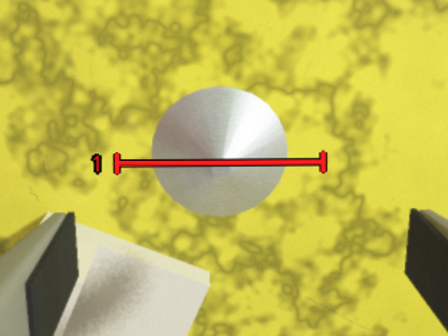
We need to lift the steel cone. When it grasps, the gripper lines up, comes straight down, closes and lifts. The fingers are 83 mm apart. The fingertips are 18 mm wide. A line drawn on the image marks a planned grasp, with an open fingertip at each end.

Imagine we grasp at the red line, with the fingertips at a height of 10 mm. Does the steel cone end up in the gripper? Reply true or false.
false
